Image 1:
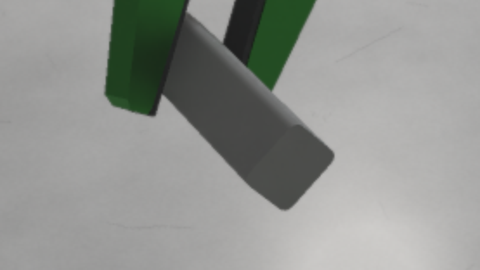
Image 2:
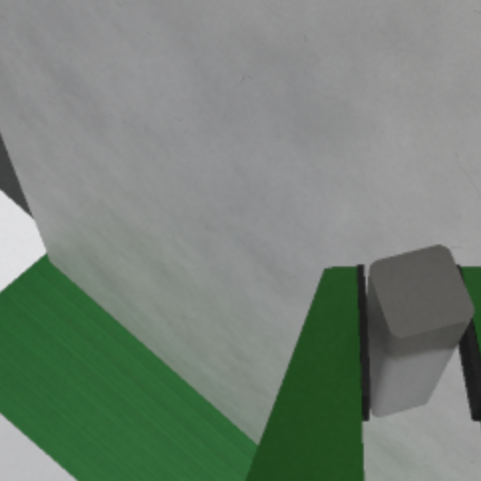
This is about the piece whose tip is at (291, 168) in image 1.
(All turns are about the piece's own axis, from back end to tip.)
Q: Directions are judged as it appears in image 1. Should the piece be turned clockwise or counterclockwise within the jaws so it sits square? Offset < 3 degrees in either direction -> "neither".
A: counterclockwise

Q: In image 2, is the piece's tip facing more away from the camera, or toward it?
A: away
